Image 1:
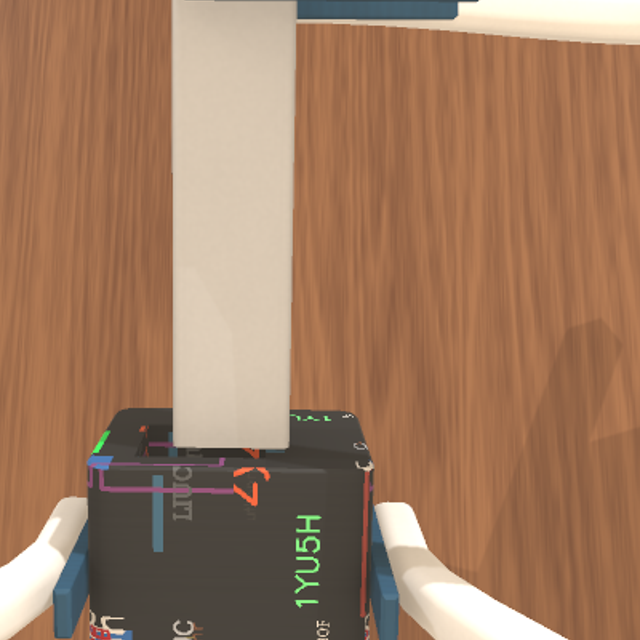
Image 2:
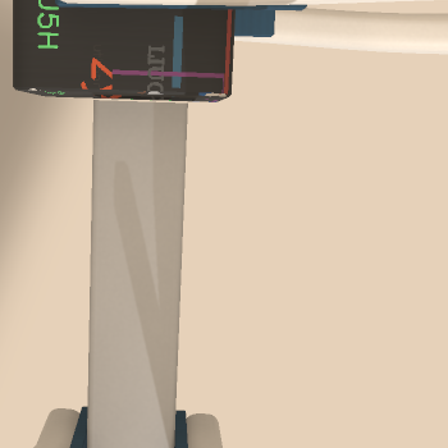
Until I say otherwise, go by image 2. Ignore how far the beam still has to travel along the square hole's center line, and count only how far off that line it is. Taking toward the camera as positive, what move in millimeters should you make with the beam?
-3.9 mm

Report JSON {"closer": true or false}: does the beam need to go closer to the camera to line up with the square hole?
{"closer": false}

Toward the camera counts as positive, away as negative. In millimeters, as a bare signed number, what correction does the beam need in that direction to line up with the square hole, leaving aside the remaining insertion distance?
-3.9

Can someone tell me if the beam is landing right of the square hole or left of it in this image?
It's landing left of it.
